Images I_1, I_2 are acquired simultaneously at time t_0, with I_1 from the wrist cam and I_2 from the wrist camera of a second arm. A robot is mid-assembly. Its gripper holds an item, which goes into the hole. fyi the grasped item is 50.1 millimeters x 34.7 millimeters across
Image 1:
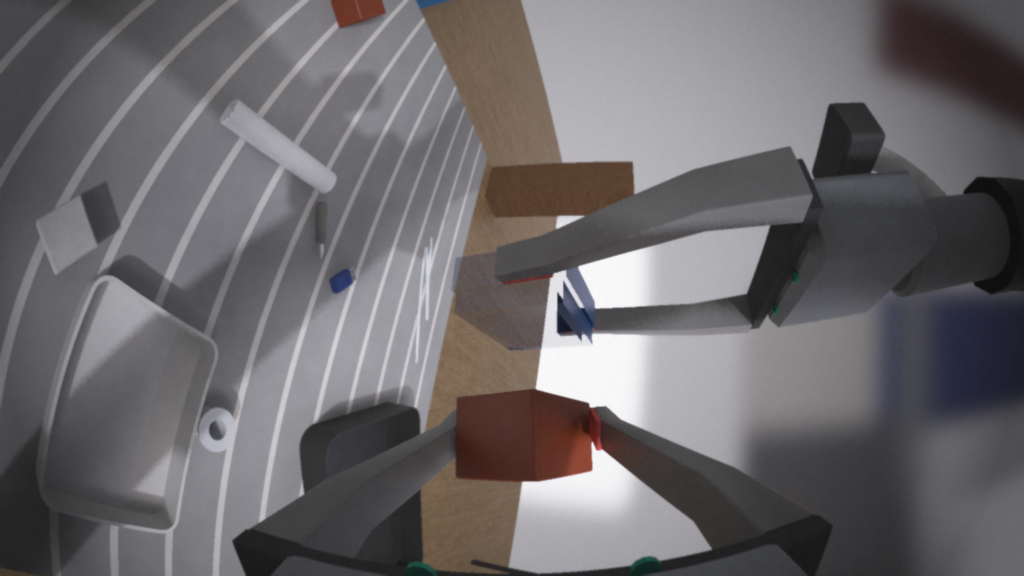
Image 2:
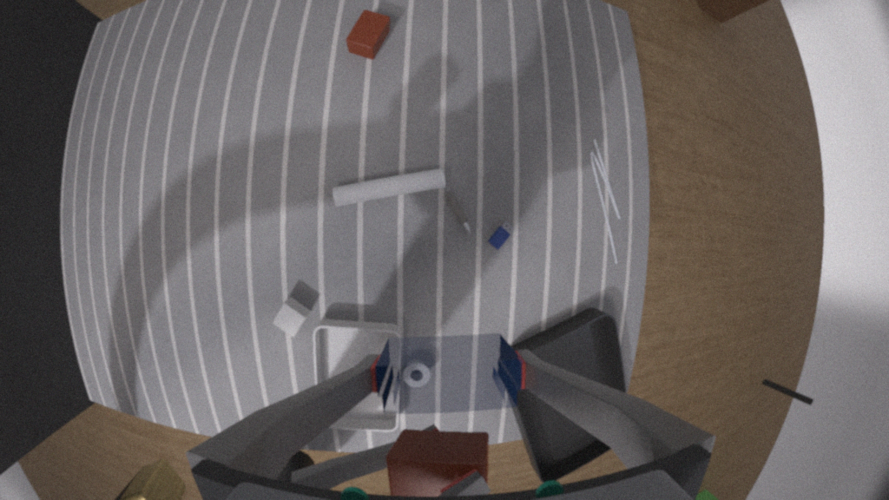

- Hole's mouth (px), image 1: x=531, y=331
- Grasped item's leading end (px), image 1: x=528, y=400
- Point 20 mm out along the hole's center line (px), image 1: x=529, y=376
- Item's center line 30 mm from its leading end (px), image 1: x=529, y=475
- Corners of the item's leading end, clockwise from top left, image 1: x=456, y=397, x=534, y=388, x=589, y=402, x=523, y=409
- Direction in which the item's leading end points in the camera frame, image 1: [-0.01, -0.91, 0.42]
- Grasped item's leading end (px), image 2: x=440, y=444
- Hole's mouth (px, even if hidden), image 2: x=448, y=392
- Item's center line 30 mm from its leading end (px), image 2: x=442, y=487
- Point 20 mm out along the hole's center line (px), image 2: x=449, y=425
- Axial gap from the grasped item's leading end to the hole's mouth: 31.0 mm
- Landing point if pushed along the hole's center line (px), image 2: x=437, y=394
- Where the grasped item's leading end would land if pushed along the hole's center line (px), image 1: x=531, y=327
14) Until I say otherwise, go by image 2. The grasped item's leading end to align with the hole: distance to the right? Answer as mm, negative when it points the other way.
5.1
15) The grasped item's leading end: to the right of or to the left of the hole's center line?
Left
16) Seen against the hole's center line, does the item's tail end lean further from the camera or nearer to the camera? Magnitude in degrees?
Nearer, 4 deg
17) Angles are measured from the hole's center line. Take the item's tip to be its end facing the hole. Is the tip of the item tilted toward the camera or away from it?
away
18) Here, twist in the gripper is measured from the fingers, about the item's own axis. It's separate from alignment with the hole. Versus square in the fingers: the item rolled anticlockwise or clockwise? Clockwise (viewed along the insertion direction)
Anticlockwise
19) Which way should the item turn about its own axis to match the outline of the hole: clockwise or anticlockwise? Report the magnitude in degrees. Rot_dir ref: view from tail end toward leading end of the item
Clockwise, 11 deg
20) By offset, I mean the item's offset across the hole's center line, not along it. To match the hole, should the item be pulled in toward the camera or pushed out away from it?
Pushed out
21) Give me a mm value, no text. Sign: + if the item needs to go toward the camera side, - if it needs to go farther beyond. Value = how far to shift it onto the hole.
-1.8
